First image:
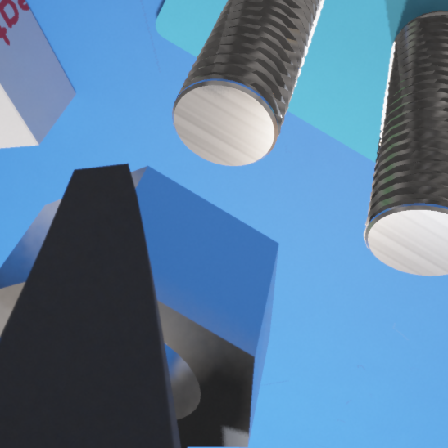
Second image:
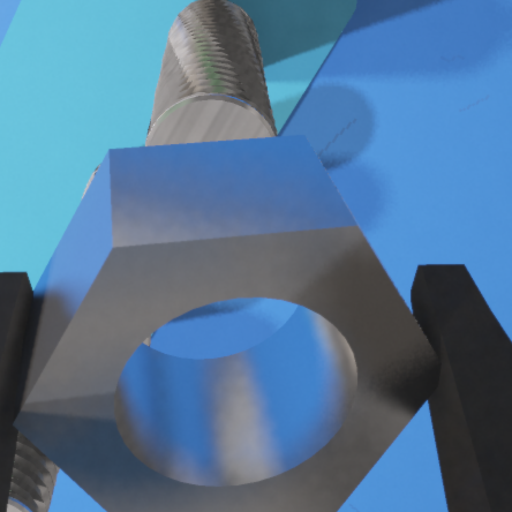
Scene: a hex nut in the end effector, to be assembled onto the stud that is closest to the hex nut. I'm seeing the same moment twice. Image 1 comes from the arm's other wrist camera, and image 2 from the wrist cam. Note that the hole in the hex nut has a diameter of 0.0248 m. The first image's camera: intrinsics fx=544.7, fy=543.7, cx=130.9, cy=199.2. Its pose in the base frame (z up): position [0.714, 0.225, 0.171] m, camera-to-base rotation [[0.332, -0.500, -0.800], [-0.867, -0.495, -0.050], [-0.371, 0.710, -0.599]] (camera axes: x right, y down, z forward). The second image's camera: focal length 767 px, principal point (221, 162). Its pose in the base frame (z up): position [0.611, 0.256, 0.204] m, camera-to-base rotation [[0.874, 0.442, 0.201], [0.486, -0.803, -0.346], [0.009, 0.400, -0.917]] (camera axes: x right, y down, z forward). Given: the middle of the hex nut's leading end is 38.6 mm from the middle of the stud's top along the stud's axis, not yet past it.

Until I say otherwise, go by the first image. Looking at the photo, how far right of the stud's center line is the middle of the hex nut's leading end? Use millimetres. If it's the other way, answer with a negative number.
-0.4

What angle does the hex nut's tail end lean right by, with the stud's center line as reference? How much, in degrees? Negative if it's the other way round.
0

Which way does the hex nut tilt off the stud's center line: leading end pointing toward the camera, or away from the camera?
away

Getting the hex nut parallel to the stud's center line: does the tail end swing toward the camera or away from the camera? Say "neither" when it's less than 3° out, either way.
away

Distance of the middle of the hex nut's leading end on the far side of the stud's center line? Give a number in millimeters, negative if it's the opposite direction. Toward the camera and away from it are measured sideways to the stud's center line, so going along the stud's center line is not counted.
0.1
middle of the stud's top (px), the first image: (222, 128)
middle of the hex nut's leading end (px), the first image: (158, 270)
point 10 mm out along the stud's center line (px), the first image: (208, 159)
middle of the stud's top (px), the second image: (211, 160)
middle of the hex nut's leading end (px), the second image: (211, 280)
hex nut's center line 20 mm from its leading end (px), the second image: (237, 395)
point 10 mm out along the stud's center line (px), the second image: (211, 185)
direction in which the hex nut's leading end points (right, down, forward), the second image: [-0.15, -0.44, 0.88]
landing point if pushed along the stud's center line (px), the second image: (212, 158)
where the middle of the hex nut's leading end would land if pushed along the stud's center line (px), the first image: (220, 127)
